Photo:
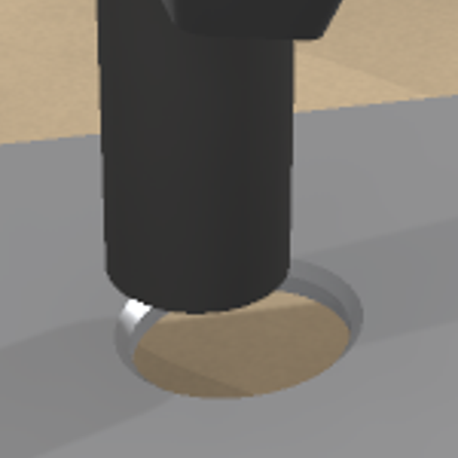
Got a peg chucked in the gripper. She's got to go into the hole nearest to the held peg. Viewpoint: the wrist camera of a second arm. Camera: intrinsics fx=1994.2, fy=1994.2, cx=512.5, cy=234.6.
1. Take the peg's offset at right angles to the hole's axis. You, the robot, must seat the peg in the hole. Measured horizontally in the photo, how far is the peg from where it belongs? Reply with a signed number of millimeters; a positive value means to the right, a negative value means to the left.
-2.1 mm
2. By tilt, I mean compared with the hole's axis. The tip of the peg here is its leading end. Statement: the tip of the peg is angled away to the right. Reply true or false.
false
